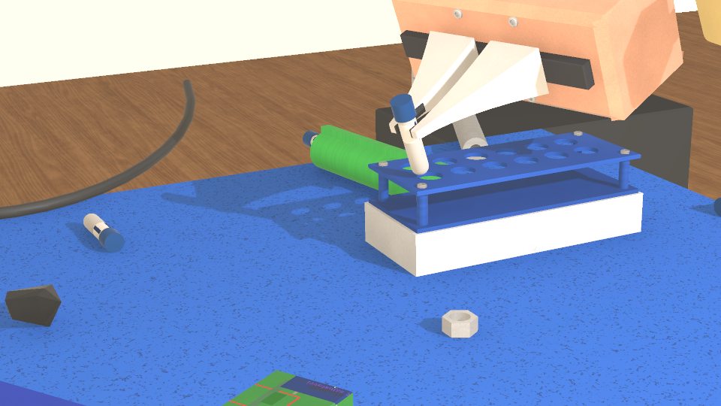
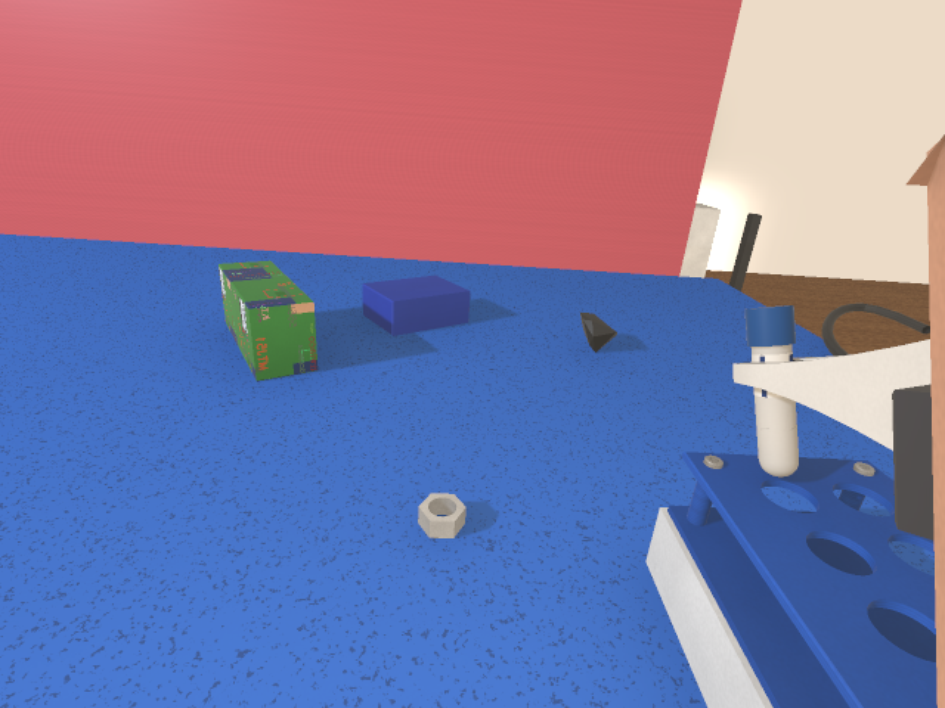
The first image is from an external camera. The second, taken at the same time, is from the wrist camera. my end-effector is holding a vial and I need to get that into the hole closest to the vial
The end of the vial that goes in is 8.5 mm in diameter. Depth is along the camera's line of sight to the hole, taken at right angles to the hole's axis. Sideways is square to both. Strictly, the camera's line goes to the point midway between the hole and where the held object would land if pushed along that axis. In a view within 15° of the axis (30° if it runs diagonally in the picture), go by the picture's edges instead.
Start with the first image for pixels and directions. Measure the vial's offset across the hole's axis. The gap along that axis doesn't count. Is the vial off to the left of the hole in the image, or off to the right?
It's off to the left.
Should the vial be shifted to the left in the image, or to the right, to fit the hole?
It should be shifted to the right.
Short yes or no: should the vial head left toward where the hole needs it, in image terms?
No
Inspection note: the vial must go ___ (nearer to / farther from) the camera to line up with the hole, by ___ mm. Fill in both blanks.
Farther from, 2.5 mm
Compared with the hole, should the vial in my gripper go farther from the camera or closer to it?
It should go farther from the camera.
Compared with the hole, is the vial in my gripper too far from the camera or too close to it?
It's too close to the camera.
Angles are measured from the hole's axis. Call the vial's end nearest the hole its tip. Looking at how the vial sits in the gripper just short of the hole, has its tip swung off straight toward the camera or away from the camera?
Its tip has swung 18° away from the camera.
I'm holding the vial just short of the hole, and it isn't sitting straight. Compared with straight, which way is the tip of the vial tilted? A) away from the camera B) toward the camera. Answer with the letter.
A
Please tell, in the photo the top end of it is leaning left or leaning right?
left
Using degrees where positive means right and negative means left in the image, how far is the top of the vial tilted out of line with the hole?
-13°
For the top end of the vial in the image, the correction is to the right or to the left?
right
